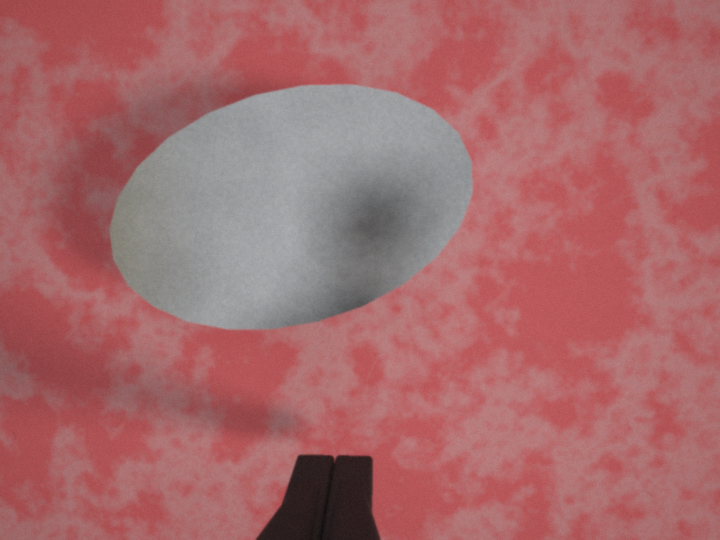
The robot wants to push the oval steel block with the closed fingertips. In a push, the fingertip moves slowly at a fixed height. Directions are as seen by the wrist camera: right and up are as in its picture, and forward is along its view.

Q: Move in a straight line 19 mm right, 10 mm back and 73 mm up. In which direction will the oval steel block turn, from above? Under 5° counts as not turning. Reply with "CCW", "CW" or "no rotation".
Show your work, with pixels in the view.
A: The push goes from (335, 468) to (418, 153).
In the view, it goes mostly up.
The center of mass is at (295, 212).
The push's line passes right of the center of mass.
Pushing up, right of the center of mass, turns it counterclockwise.
Answer: CCW

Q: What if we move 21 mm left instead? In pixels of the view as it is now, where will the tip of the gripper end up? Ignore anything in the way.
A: (246, 468)

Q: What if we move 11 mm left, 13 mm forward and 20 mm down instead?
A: (298, 519)

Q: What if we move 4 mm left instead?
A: (320, 468)
